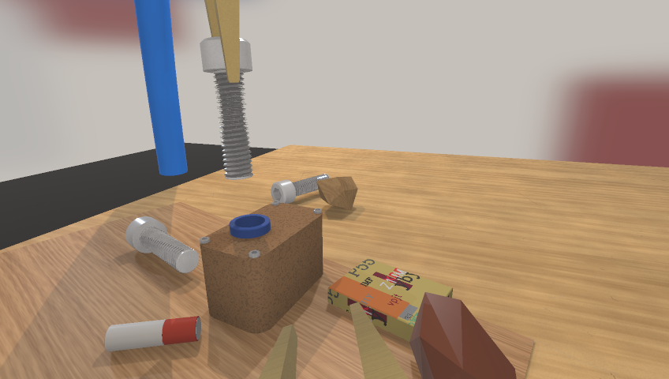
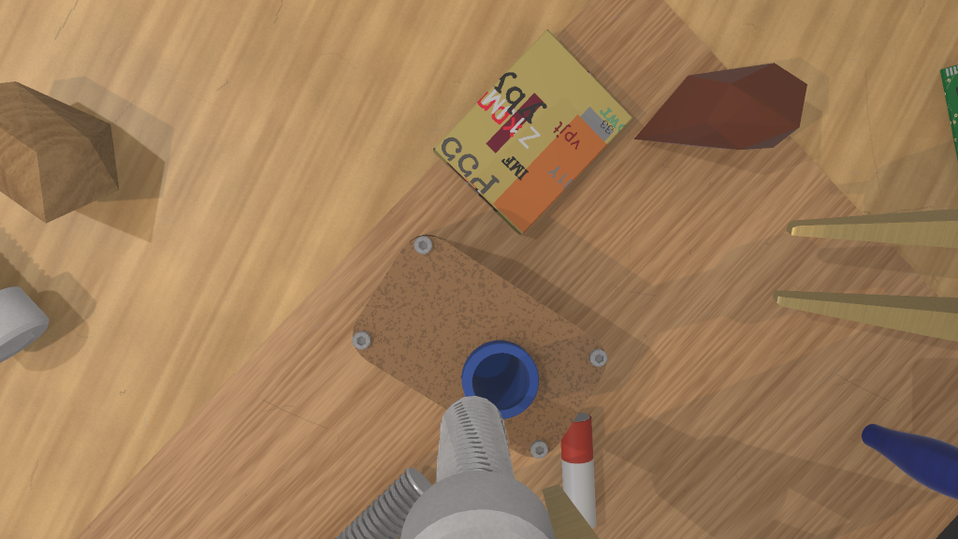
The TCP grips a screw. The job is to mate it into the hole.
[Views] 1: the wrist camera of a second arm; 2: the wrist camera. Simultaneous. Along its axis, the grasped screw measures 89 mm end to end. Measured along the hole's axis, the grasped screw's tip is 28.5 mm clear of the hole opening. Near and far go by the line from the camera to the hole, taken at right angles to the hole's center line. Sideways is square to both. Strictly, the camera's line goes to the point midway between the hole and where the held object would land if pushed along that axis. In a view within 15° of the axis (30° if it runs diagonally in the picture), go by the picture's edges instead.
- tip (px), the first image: (239, 177)
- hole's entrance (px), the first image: (249, 221)
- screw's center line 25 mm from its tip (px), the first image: (235, 141)
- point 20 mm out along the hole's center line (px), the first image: (247, 193)
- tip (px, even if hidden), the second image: (472, 425)
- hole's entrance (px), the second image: (501, 381)
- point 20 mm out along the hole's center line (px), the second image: (508, 396)
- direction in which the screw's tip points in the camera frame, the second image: [-0.03, -0.09, 1.00]
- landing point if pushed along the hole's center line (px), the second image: (466, 400)
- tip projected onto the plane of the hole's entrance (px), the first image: (242, 214)

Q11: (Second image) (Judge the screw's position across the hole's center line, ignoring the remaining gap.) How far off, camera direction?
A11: 2.0 mm too far from the camera.

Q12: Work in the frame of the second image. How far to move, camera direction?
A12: 2.0 mm toward the camera.

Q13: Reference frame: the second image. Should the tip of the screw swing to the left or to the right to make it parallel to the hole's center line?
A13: left

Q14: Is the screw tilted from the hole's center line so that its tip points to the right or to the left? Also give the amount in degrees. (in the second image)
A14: right, 4°

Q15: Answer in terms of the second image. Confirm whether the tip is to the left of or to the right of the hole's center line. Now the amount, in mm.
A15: left, 14.1 mm

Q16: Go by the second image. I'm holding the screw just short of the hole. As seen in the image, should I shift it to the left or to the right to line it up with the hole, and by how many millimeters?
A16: To the right, 14.1 mm
